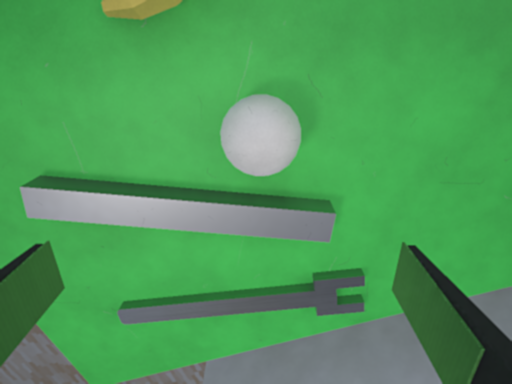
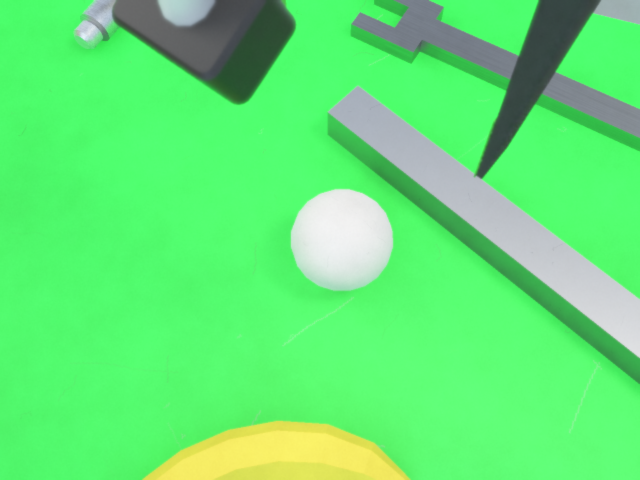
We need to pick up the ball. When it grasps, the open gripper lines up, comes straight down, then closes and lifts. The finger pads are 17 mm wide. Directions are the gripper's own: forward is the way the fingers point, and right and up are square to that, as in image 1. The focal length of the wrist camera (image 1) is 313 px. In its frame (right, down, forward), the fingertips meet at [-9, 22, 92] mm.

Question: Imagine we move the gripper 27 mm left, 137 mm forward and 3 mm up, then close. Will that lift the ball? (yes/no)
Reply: no
